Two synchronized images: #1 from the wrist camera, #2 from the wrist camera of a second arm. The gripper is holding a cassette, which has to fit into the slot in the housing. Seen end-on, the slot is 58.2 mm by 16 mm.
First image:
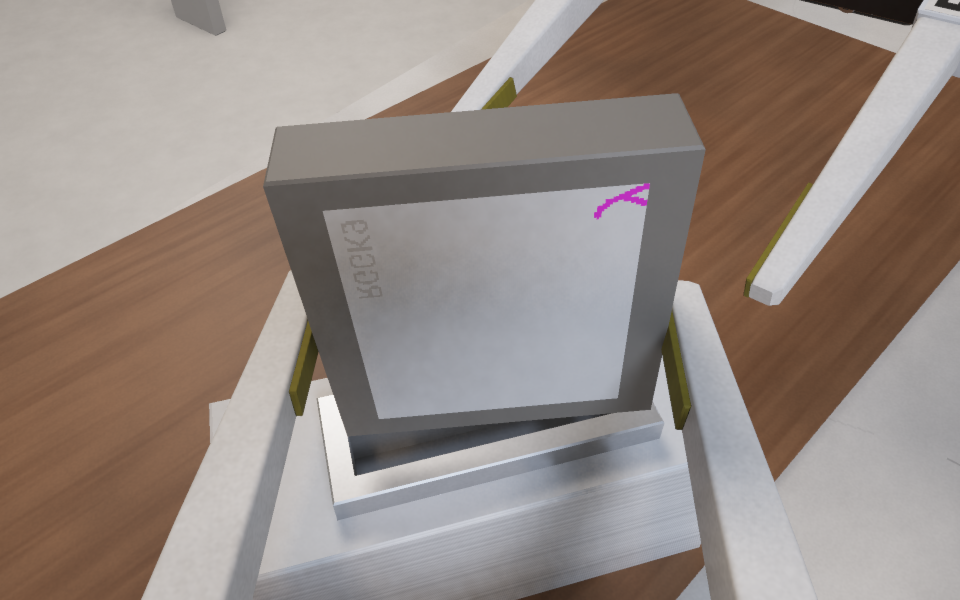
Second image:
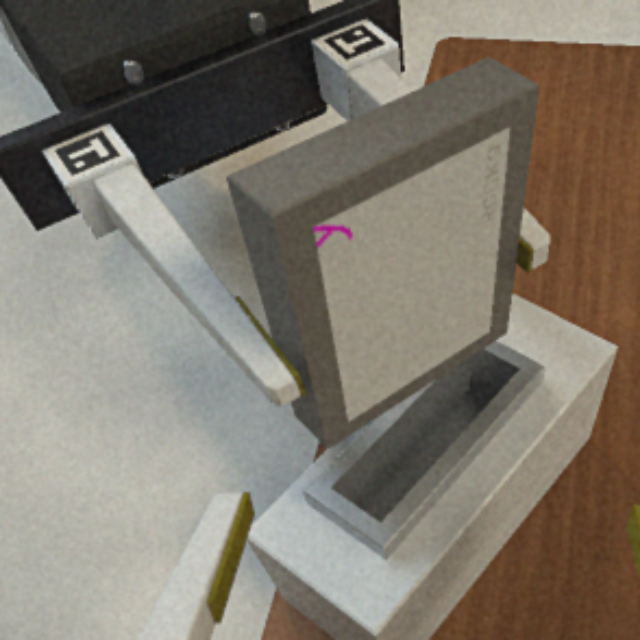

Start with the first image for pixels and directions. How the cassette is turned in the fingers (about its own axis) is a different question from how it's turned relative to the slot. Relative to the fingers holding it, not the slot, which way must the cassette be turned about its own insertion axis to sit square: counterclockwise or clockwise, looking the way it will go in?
Clockwise
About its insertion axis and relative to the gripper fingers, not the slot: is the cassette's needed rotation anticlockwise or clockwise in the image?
clockwise
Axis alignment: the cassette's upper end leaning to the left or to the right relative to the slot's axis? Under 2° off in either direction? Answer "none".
left
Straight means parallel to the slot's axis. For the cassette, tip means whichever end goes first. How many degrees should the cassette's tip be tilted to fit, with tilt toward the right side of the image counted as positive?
-2.6°
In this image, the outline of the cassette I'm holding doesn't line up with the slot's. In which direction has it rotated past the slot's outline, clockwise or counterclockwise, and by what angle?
Clockwise, 11.6°.
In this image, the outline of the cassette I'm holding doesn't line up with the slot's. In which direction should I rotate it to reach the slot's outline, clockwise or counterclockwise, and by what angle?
Counterclockwise, 11.6°.
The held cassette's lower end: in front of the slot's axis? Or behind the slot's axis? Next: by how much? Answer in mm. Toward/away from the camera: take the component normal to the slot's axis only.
7 mm in front
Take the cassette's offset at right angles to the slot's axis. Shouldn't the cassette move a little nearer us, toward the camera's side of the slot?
No
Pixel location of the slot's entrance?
[487, 409]
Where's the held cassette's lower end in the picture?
[496, 395]
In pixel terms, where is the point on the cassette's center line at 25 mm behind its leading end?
[491, 305]
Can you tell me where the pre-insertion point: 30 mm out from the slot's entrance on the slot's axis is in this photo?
[488, 311]
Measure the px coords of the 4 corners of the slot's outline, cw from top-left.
[342, 410], [603, 351], [633, 408], [354, 476]
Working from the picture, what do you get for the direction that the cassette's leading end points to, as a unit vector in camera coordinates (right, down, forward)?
[0.05, 0.68, 0.73]
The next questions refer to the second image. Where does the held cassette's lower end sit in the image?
[405, 373]
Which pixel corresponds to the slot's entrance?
[429, 425]
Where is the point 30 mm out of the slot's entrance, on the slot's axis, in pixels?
[425, 341]
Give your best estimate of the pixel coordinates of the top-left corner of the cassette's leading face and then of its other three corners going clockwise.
[297, 416], [472, 308], [504, 334], [328, 448]
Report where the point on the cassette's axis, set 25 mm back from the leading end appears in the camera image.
[400, 288]
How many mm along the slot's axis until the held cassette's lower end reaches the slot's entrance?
14 mm
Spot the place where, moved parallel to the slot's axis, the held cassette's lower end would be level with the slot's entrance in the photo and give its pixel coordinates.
[409, 411]
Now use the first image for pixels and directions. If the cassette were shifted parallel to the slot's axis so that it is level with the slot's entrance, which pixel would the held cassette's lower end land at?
[495, 438]
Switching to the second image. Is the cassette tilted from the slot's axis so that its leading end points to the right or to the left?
left
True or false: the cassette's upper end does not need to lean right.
true
